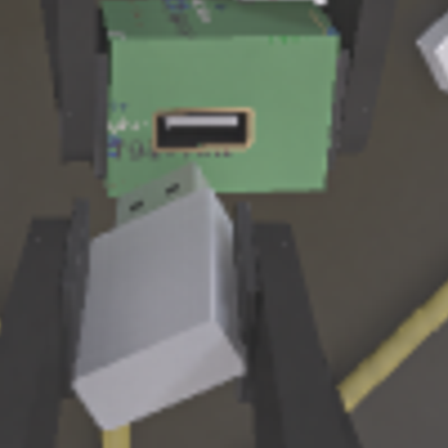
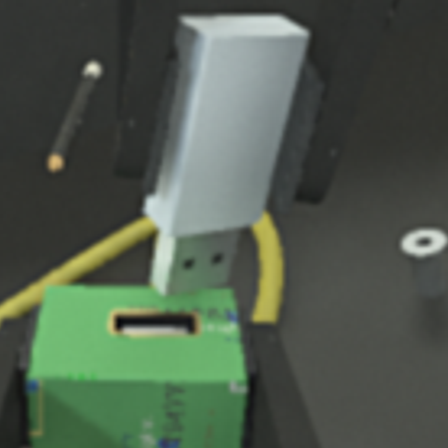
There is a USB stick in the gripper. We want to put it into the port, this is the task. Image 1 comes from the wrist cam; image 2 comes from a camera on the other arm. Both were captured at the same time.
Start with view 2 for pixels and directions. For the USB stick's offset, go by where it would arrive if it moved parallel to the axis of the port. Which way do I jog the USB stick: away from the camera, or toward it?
toward
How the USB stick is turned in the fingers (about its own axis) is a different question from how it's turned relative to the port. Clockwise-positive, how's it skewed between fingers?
-29°
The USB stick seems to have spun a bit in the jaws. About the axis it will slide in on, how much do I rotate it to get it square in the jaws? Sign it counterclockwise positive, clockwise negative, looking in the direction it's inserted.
-29°
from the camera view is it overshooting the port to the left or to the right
to the right
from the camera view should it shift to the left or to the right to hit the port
to the left
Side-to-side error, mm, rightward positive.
5 mm
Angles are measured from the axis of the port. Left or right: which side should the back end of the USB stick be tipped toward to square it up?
Left
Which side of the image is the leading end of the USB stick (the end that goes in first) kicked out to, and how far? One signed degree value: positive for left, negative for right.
8°
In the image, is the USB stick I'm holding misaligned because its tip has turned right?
No
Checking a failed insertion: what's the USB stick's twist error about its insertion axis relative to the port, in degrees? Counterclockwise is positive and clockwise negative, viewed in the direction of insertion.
29°
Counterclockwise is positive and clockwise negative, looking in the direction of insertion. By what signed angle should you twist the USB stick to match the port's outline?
-29°
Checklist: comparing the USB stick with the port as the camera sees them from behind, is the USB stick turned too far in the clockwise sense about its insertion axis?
No
